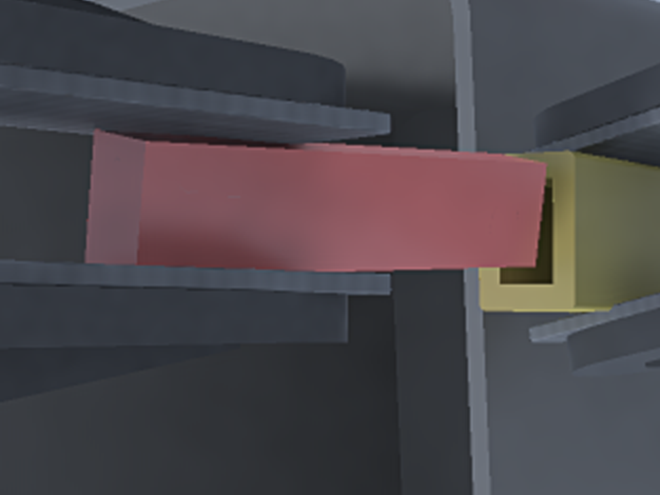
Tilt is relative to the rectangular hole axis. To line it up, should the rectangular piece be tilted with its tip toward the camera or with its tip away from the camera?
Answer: Tilt it 5° with its tip away from the camera.
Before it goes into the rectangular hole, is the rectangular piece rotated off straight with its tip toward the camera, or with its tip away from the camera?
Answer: It's rotated with its tip toward the camera.
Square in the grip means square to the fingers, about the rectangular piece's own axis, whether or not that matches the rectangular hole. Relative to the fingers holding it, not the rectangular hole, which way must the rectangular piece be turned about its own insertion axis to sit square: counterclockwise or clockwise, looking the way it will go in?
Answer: Counterclockwise
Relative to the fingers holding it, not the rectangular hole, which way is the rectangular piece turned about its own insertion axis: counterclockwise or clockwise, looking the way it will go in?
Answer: Clockwise
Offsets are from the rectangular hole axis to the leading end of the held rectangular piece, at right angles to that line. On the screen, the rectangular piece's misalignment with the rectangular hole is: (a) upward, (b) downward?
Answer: (a) upward
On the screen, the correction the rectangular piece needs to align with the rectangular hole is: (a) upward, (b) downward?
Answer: (b) downward
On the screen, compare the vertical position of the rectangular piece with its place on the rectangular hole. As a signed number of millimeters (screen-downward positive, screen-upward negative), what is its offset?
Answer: -2.1 mm
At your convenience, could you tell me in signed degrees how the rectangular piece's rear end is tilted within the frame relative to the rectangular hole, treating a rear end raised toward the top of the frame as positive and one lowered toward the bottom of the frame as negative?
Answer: -4°
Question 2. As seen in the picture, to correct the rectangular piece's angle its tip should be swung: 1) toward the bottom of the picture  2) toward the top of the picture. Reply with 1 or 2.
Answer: 1
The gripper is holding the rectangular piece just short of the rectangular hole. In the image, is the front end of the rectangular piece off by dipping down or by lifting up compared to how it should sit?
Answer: up
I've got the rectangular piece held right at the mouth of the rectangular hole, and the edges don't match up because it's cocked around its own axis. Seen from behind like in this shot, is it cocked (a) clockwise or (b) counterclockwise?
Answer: a
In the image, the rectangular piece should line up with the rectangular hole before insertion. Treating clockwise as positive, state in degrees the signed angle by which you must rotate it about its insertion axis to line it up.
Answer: -11°
